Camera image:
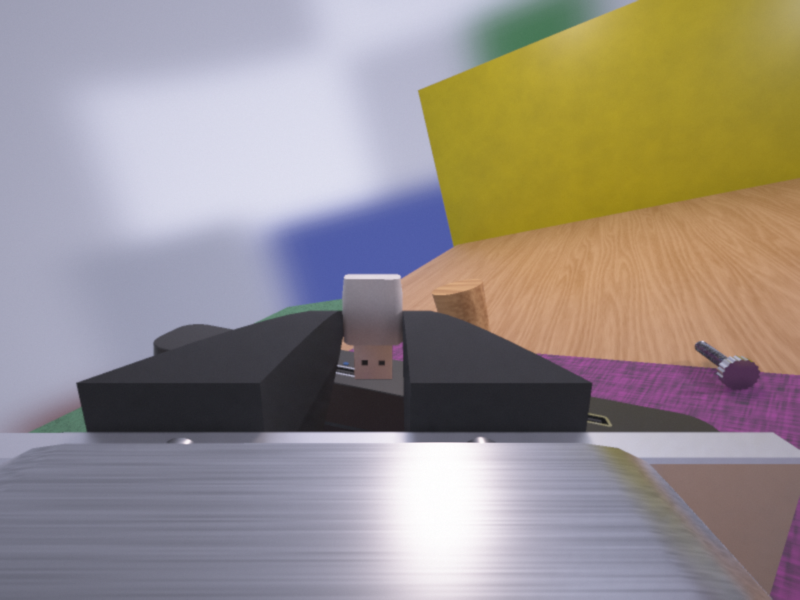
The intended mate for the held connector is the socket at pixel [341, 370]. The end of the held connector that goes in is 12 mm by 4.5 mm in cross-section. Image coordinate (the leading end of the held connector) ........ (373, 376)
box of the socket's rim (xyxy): [323, 364, 360, 376]
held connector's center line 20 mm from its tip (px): (373, 316)
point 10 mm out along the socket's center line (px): (344, 344)
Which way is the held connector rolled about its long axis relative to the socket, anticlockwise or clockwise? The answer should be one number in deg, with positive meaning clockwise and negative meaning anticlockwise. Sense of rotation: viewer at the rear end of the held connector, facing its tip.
-10
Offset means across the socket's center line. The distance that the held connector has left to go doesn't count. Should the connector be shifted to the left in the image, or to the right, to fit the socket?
It should be shifted to the left.
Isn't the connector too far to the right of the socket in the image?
Yes
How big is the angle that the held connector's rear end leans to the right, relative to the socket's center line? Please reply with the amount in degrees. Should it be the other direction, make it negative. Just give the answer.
-7
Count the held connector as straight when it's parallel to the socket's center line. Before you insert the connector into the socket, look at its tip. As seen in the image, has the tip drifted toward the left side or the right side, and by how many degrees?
The right side, 7 degrees
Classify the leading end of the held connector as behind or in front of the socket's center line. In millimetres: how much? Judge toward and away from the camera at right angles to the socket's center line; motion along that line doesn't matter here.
in front, 16.1 mm
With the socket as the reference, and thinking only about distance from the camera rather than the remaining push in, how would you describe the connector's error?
Closer to the camera than the target
